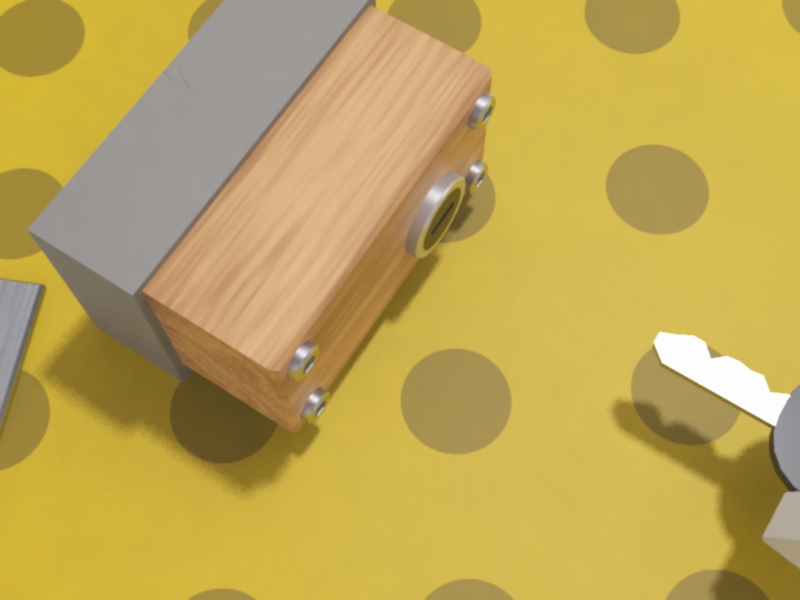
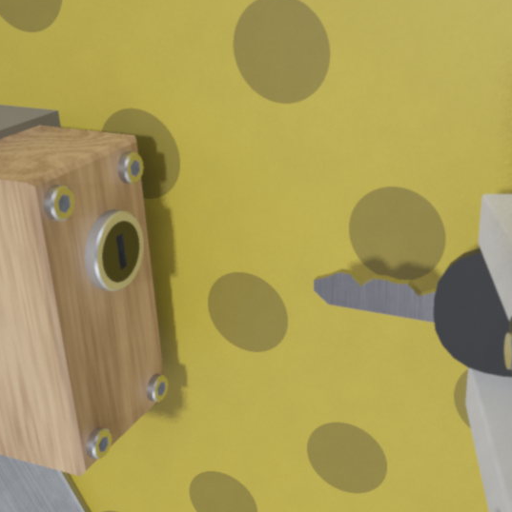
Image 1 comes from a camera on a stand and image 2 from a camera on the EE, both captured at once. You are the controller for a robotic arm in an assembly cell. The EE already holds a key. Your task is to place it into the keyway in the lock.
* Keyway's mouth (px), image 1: (442, 219)
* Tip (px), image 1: (655, 339)
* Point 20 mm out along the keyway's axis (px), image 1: (535, 271)
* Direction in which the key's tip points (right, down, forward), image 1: [-0.84, -0.49, 0.22]
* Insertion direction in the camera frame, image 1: [-0.84, -0.49, 0.22]
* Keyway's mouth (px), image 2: (121, 251)
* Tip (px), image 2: (315, 283)
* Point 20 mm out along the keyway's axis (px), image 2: (204, 265)
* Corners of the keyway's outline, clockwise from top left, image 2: (115, 236), (122, 232), (126, 266), (120, 270)
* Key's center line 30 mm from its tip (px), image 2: (466, 307)
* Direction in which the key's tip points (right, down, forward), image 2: [-0.94, -0.15, 0.31]
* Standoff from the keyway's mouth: 44.6 mm
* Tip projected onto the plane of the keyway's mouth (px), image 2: (121, 251)
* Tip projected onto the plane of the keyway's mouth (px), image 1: (442, 219)
